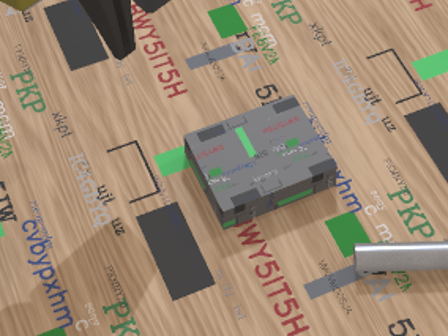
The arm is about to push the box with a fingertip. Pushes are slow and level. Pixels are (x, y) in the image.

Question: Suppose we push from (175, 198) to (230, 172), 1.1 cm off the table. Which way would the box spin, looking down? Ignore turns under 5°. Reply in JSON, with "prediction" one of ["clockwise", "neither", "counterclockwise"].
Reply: {"prediction": "neither"}
